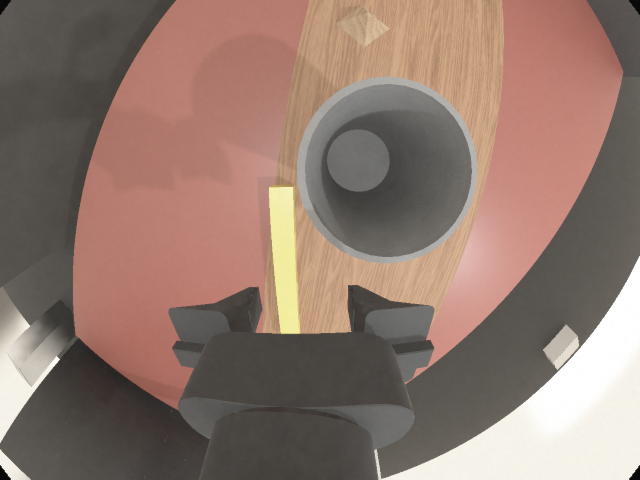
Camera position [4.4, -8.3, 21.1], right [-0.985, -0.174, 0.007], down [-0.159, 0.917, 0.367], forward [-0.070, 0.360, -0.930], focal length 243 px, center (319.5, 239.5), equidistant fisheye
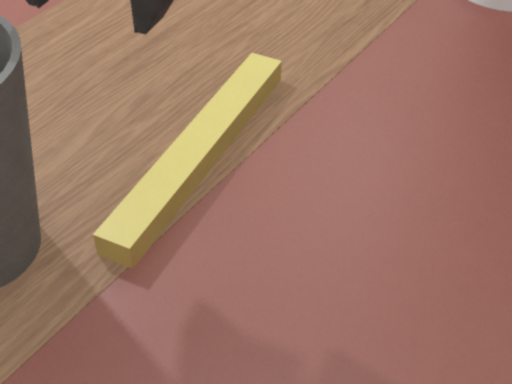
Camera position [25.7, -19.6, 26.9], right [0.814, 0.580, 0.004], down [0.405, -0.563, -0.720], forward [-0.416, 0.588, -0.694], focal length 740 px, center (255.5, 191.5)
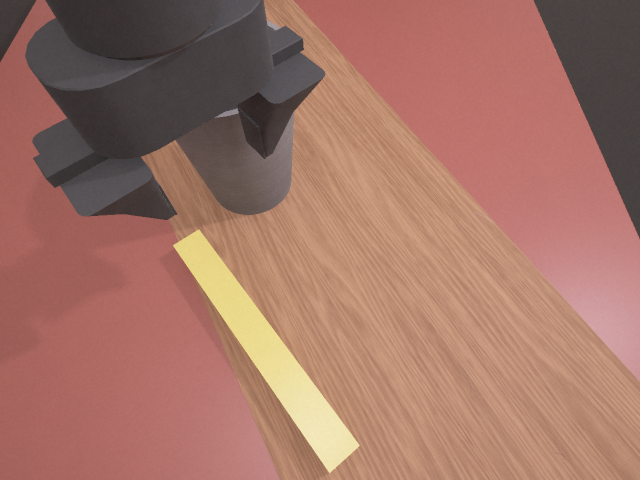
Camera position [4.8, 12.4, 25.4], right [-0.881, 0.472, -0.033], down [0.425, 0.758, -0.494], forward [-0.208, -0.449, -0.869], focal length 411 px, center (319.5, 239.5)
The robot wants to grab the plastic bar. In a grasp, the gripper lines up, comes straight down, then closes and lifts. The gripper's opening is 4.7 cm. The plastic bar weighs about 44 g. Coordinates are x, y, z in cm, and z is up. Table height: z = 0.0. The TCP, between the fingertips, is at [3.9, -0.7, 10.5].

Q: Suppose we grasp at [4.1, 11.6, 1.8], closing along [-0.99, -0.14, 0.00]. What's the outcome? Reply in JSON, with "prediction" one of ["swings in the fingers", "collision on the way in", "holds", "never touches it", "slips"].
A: {"prediction": "never touches it"}
